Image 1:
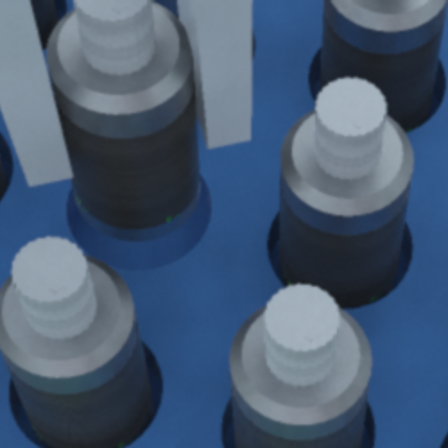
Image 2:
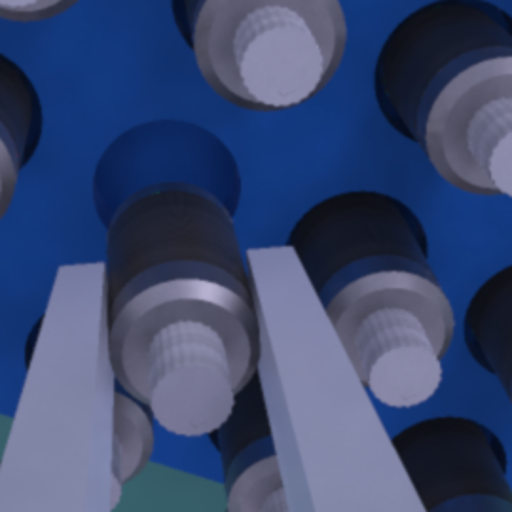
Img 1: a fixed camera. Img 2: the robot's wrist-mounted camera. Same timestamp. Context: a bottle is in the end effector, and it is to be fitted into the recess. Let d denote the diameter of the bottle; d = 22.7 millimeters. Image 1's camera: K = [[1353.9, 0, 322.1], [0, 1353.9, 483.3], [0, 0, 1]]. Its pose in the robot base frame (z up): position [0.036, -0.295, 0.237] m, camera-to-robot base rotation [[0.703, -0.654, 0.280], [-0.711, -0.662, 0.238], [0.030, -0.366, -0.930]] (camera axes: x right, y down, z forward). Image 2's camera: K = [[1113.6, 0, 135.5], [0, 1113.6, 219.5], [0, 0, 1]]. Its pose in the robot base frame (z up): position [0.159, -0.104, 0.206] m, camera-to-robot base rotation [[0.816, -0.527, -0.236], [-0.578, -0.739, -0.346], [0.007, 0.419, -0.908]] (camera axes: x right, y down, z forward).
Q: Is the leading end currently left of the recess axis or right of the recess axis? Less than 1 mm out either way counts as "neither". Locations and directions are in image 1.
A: neither

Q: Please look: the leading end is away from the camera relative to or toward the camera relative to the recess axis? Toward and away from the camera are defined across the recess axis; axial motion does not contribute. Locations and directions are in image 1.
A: Toward

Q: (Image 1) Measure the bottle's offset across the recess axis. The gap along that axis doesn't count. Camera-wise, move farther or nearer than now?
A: Farther
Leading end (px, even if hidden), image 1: (138, 194)
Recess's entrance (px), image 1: (139, 207)
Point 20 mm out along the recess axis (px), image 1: (128, 144)
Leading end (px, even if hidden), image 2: (170, 235)
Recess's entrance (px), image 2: (166, 189)
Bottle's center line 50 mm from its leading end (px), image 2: (191, 392)
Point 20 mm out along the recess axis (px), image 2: (170, 236)
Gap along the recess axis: 10.8 mm
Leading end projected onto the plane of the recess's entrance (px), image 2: (168, 210)
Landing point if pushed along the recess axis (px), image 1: (143, 226)

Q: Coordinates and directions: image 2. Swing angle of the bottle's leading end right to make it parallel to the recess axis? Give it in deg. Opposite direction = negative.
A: 1

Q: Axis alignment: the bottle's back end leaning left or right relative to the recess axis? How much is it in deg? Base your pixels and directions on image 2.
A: Right, 1°

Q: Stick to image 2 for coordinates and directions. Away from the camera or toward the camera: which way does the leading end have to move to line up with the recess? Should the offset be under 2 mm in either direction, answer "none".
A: Toward

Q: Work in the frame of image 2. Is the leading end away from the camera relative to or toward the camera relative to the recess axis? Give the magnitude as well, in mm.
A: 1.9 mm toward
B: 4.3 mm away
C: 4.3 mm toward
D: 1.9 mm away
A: B
